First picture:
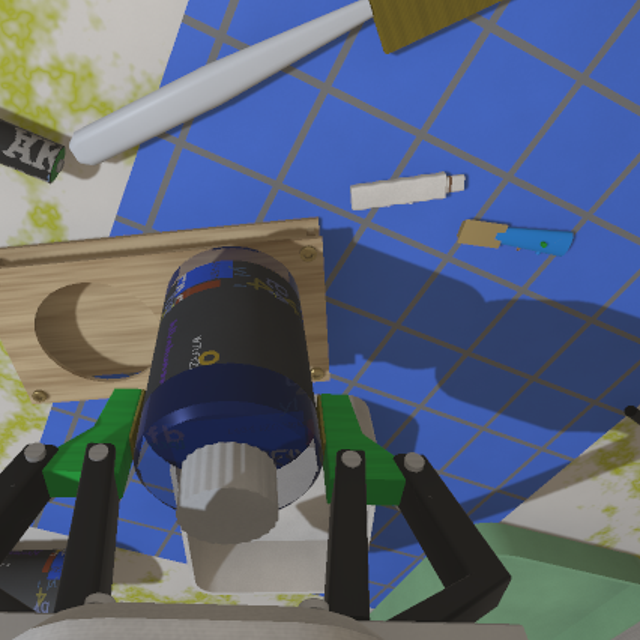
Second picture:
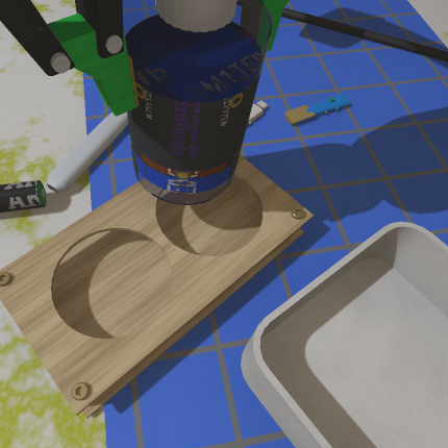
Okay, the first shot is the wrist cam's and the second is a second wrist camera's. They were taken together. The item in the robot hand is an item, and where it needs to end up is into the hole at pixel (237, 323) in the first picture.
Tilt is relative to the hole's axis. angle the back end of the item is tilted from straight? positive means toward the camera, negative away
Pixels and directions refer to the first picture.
-2°

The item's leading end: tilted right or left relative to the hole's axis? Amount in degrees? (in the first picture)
left, 2°

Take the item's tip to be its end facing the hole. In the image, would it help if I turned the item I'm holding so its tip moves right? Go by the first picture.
Yes

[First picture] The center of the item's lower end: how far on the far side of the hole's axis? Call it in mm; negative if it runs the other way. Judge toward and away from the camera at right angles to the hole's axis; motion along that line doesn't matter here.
-20.1

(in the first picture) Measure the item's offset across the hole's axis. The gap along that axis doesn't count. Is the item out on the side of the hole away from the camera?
No
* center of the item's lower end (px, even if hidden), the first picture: [233, 299]
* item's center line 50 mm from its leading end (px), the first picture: [230, 407]
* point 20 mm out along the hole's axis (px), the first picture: [235, 357]
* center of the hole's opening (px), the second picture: [209, 208]
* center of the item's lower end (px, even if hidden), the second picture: [184, 165]
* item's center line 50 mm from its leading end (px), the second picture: [191, 70]
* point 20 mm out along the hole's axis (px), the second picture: [212, 182]
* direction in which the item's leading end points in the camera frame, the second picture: [-0.06, 0.46, 0.88]
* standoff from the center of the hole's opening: 11.9 mm
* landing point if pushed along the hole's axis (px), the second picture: [184, 181]
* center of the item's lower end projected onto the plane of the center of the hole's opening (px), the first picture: [234, 281]

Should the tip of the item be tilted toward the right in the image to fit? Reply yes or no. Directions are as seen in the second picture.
yes

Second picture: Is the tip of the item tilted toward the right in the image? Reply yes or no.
no
